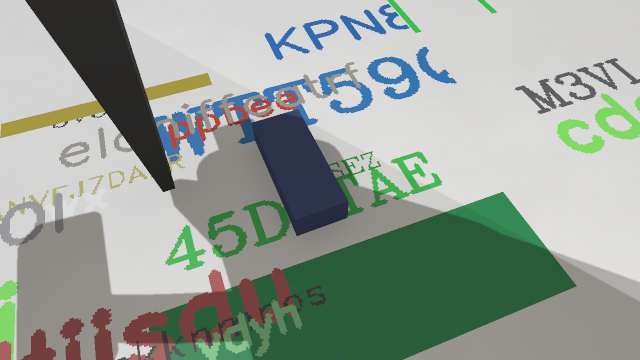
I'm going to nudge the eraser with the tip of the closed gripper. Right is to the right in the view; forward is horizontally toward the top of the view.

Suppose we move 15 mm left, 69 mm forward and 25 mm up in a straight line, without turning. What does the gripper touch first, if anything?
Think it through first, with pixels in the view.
Path of the gripper's tip: (167, 181) to (151, 27)
Height above the table: 6 mm to 31 mm
Nothing is in the way.
Answer: Nothing
